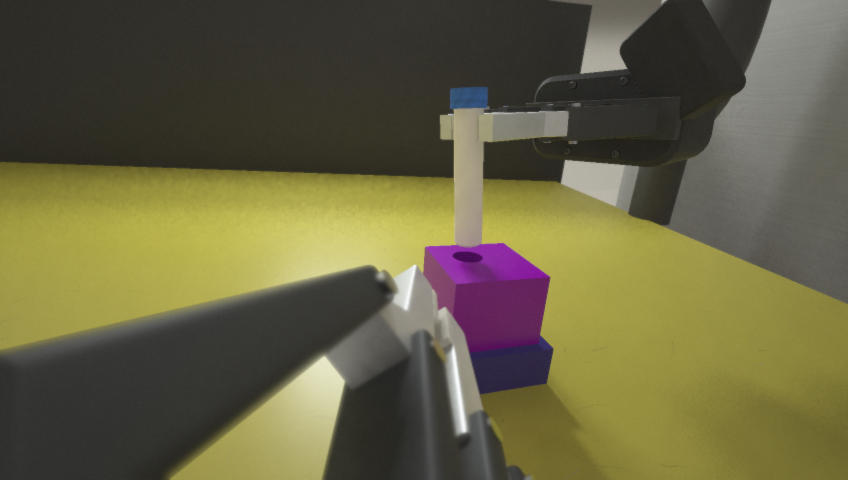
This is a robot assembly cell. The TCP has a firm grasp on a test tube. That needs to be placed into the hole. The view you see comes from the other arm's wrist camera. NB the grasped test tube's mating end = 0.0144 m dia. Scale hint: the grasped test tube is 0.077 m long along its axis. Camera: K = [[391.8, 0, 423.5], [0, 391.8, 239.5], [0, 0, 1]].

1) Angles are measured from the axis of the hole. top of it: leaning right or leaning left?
left
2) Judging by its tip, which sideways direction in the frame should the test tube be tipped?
Left
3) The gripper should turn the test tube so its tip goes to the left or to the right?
So the tip goes to the left.
